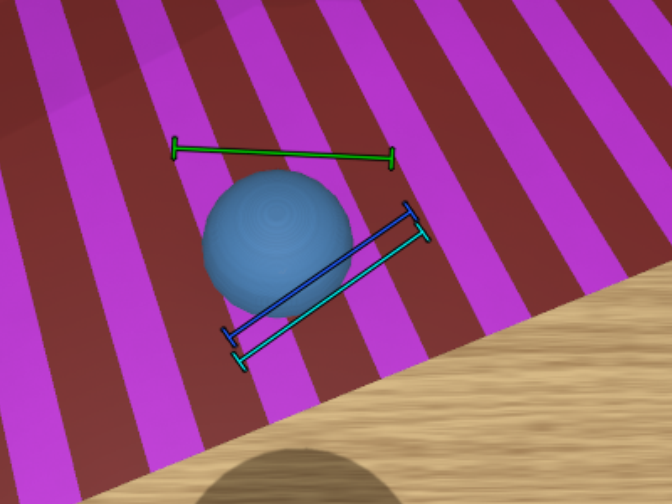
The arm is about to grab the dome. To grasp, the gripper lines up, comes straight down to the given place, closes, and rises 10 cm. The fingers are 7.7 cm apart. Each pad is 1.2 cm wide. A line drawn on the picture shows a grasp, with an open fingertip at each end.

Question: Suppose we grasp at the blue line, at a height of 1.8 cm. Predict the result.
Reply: It slips out as the fingers close.
